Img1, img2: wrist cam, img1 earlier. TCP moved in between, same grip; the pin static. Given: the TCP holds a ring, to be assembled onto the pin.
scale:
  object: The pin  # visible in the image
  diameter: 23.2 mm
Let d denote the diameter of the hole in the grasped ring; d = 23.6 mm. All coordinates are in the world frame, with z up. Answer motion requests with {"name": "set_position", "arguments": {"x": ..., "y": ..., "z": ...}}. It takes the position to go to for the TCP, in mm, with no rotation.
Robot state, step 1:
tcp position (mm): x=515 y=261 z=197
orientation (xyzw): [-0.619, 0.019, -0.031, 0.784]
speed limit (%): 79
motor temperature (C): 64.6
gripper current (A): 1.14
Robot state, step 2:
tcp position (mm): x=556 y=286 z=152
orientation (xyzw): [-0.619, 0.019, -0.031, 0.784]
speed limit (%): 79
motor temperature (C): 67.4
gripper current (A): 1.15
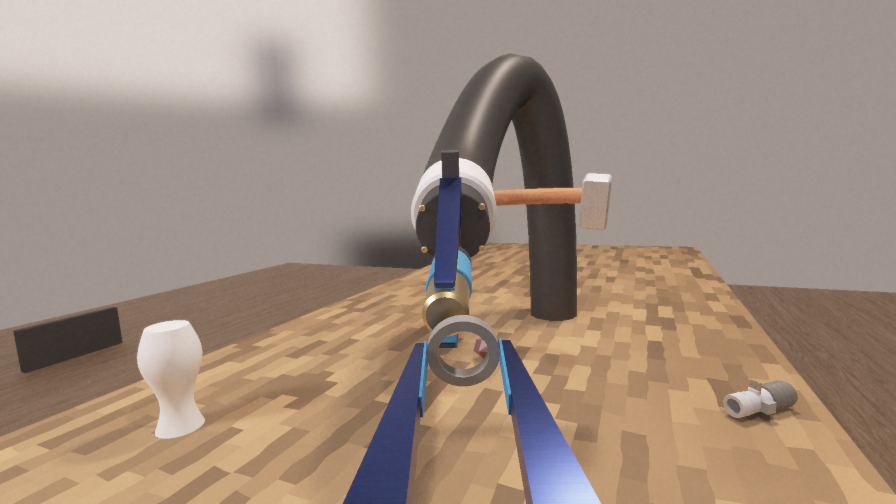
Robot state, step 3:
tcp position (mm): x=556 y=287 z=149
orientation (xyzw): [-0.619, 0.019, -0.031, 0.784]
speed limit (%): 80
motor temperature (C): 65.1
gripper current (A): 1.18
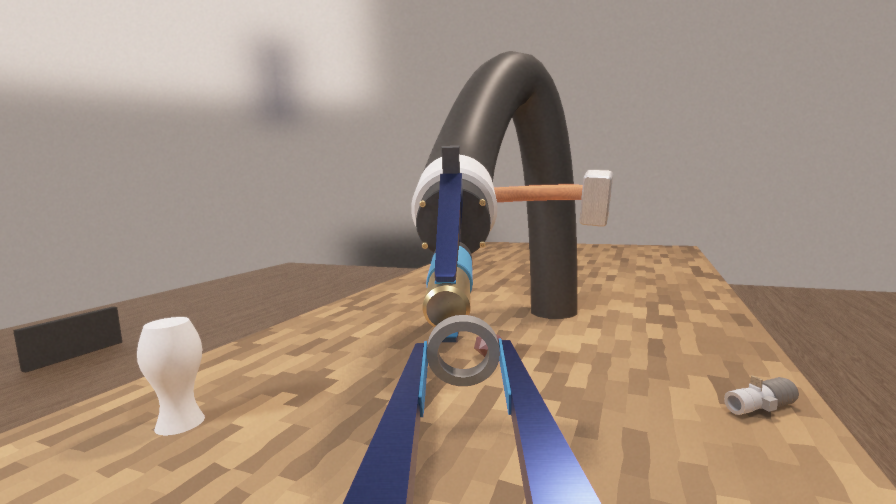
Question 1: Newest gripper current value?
1.18 A

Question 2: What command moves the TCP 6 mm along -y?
{"name": "set_position", "arguments": {"x": 556, "y": 281, "z": 149}}
